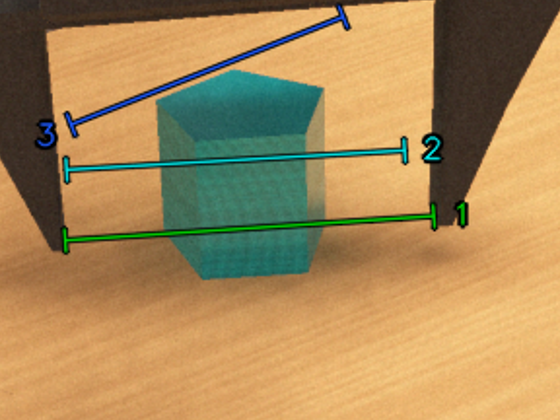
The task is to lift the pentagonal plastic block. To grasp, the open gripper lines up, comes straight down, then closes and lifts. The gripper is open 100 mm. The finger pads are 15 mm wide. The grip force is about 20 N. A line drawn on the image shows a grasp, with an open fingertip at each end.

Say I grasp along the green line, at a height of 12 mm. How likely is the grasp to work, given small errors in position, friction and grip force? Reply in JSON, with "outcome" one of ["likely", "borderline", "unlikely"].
{"outcome": "likely"}
